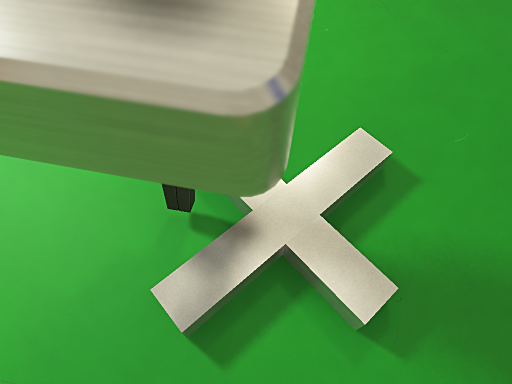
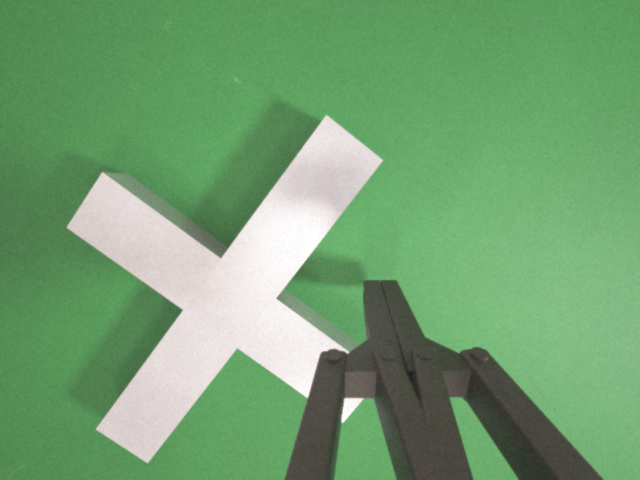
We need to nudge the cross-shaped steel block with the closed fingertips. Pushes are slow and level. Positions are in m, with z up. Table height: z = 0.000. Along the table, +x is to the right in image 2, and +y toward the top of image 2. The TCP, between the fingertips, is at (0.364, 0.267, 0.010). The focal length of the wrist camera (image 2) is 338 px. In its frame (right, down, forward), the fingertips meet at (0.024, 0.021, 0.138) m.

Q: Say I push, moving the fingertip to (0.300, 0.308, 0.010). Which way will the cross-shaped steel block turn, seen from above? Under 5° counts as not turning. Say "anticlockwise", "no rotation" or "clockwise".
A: anticlockwise
